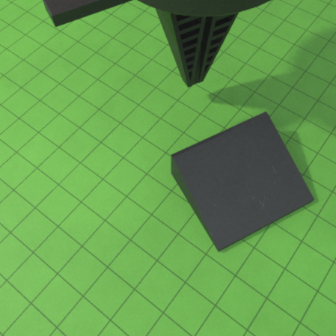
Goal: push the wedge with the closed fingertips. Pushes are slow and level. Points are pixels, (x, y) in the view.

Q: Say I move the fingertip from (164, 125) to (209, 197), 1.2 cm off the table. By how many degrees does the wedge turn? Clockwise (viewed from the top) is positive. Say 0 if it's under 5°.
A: -38
